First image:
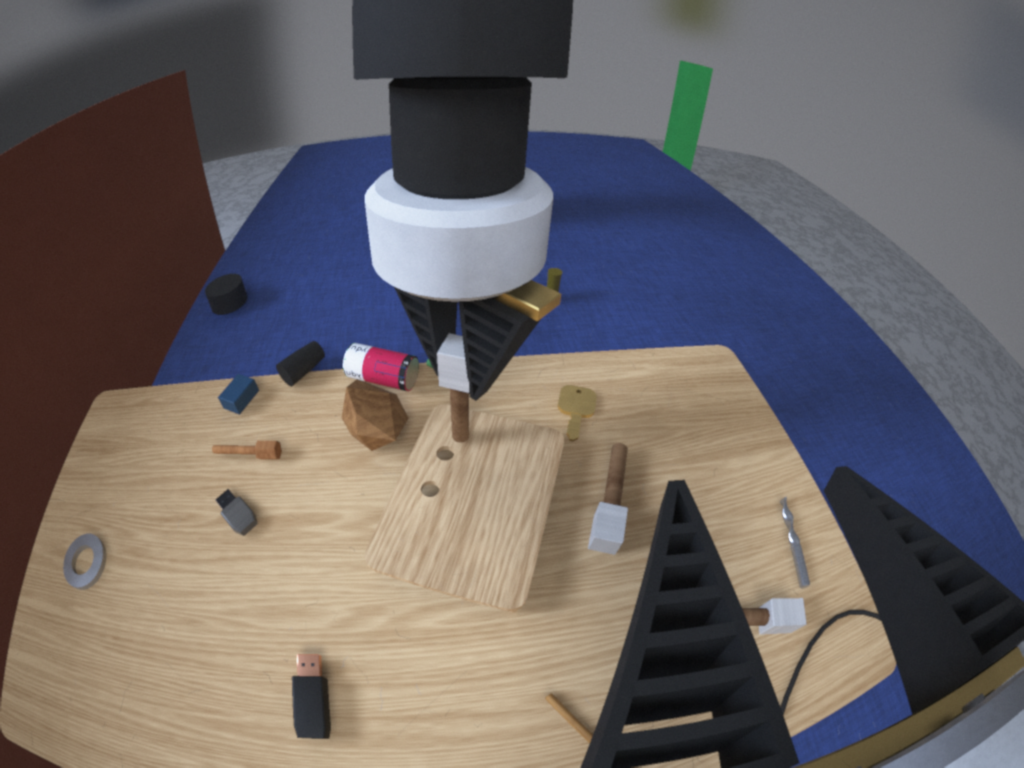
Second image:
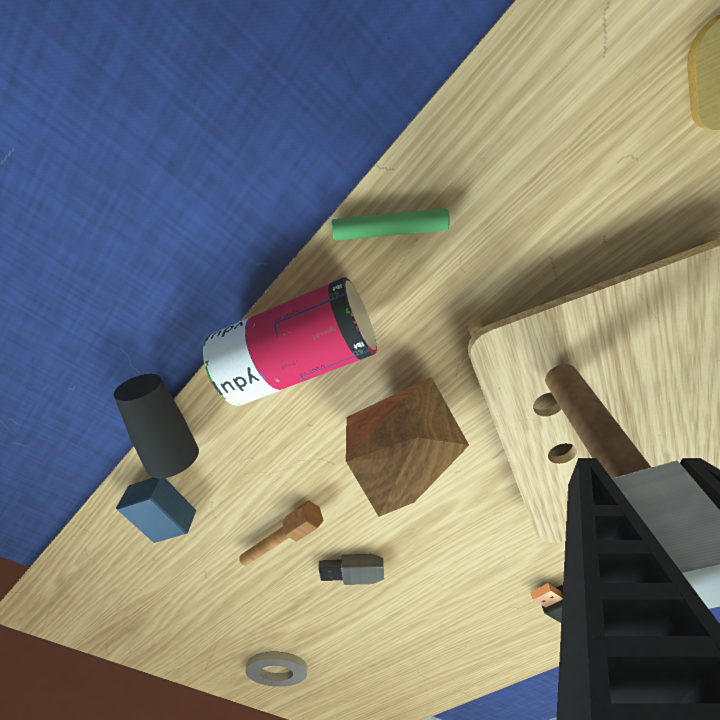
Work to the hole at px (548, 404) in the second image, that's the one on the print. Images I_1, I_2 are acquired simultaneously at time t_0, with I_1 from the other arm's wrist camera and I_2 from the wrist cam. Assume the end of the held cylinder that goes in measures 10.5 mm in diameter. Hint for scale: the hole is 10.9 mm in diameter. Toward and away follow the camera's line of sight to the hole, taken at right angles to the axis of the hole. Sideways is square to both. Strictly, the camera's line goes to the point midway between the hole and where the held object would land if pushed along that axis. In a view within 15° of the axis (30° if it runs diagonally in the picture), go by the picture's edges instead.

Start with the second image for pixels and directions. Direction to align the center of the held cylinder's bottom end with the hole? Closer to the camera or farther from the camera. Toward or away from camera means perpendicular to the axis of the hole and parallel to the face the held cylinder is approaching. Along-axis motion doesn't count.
farther

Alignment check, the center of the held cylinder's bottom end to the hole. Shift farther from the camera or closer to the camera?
farther

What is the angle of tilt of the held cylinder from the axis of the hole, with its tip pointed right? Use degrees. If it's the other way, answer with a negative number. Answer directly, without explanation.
0

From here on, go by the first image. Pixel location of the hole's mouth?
[445, 453]

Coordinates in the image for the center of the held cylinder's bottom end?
[460, 436]

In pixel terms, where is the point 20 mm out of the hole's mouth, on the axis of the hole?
[443, 432]

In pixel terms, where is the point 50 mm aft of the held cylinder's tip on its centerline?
[459, 377]

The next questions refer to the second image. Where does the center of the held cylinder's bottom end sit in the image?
[560, 375]

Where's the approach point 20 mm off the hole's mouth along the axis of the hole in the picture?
[571, 444]

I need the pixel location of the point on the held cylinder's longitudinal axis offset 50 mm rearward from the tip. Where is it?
[643, 495]

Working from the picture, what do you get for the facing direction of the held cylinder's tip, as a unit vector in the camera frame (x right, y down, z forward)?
[0.00, -0.53, 0.85]

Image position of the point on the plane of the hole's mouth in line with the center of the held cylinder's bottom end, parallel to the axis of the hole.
[557, 371]

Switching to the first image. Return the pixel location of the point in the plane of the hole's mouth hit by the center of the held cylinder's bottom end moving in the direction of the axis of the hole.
[460, 439]
